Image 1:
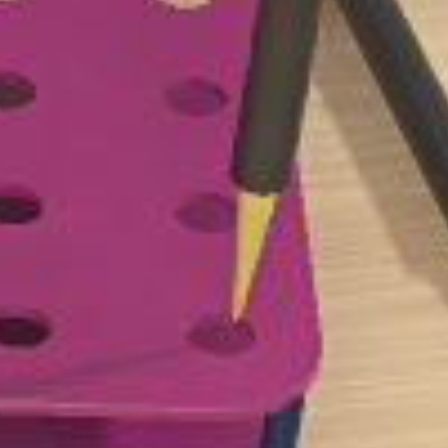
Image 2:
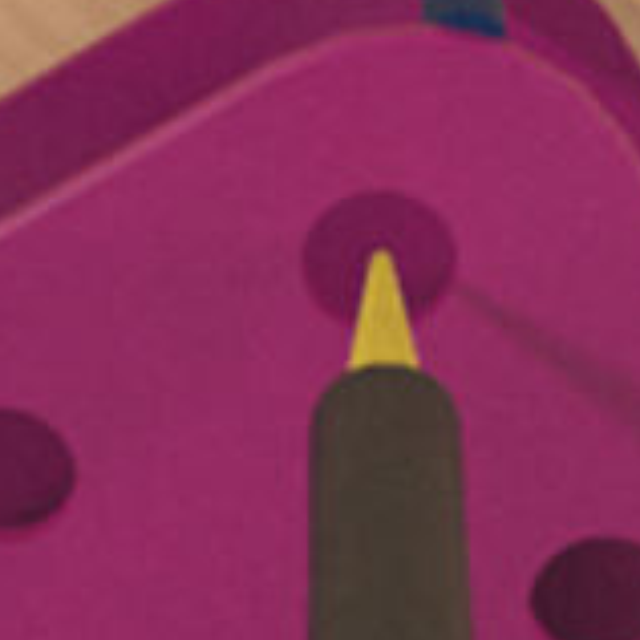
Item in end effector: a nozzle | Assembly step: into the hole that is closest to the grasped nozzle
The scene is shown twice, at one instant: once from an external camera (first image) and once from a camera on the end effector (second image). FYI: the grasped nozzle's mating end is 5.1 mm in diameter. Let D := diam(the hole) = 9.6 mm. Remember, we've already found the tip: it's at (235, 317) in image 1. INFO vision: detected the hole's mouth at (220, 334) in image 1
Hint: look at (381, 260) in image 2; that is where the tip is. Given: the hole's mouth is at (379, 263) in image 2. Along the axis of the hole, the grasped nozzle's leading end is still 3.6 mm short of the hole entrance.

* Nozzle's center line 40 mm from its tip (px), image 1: (280, 62)
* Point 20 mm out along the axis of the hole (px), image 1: (240, 211)
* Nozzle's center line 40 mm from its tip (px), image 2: (388, 580)
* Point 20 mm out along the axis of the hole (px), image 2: (383, 409)
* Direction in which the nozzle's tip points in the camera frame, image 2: [0.03, -0.52, 0.86]
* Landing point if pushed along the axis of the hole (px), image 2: (380, 235)
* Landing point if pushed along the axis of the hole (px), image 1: (232, 339)
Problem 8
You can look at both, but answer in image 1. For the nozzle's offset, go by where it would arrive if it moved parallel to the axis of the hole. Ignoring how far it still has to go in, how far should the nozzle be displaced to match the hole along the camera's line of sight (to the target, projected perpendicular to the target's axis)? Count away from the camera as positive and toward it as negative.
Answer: +0.7 mm
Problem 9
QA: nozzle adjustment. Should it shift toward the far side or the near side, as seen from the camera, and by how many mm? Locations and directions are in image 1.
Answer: Far side, 0.7 mm
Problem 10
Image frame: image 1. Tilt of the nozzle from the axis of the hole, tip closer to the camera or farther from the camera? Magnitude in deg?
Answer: 0 degrees
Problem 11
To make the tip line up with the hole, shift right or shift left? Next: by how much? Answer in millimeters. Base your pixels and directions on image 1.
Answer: Left, 1.7 mm
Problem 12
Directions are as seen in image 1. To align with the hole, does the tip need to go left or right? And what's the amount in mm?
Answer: Left, 1.7 mm
